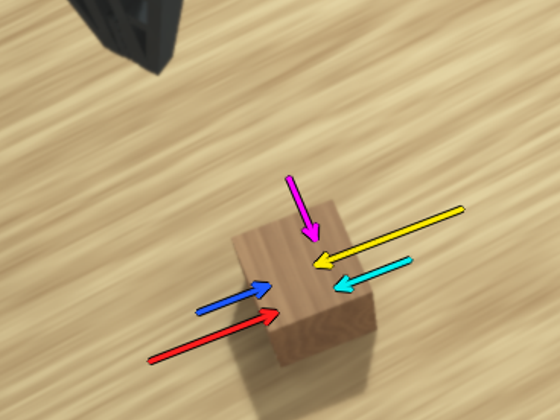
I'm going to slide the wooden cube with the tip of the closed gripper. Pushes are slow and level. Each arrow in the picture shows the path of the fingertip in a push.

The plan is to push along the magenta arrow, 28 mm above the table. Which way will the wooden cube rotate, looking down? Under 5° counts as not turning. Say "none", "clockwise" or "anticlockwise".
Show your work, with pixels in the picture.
The push goes from (289, 178) to (314, 238).
In the picture, it goes mostly down.
The center of mass is at (306, 285). Projected to the push's height, it's at (303, 274).
The push's line passes right of the center of mass.
Pushing down, right of the center of mass, turns it clockwise.
Answer: clockwise
